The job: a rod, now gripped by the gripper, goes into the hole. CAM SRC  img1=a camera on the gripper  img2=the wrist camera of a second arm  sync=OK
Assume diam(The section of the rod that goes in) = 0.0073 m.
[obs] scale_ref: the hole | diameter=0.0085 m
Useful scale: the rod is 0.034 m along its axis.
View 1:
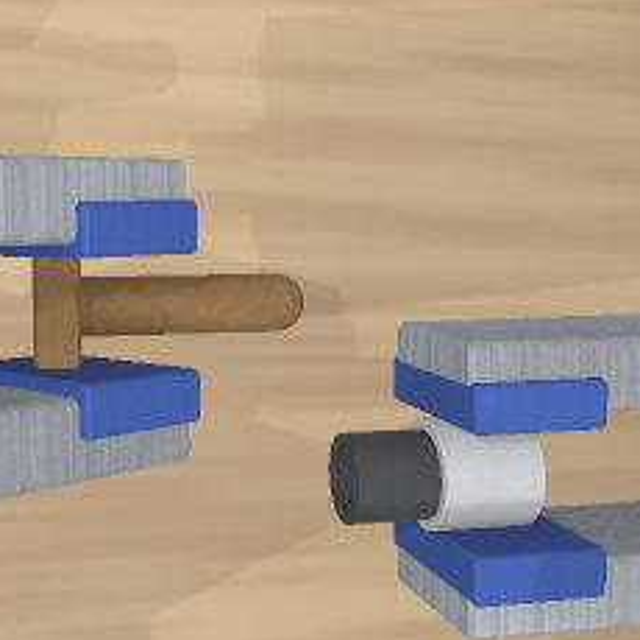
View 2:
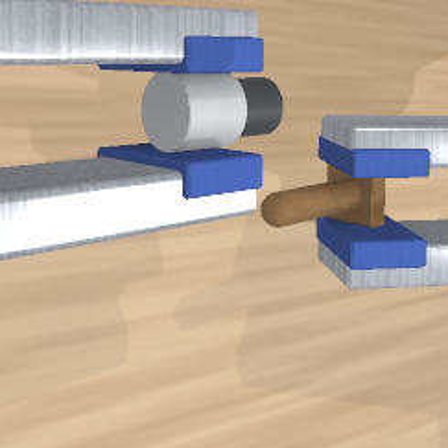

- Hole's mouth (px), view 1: [343, 478]
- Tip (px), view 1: [302, 301]
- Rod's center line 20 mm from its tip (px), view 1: [144, 305]
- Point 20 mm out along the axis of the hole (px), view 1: [187, 488]
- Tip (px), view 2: [266, 212]
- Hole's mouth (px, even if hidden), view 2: [262, 105]
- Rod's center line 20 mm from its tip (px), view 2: [326, 199]
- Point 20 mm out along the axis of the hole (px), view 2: [329, 101]
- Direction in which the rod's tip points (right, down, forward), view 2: [-0.67, 0.01, -0.74]
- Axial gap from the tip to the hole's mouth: 4.3 mm
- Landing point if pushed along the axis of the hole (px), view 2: [251, 214]
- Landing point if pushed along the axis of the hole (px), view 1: [335, 300]
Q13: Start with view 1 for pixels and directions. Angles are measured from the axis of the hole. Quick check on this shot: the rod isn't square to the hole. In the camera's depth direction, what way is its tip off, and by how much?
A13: Toward the camera, 4°
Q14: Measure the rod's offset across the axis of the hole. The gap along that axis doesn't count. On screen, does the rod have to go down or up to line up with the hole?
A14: Down
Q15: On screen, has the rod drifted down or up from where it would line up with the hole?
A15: Up
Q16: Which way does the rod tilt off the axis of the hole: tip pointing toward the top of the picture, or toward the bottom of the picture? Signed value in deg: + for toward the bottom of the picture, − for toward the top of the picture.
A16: 1
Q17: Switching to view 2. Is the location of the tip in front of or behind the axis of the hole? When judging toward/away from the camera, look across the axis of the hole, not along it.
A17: Behind
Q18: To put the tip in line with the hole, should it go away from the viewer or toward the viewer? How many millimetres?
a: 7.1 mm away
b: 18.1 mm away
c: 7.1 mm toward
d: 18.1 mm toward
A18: c
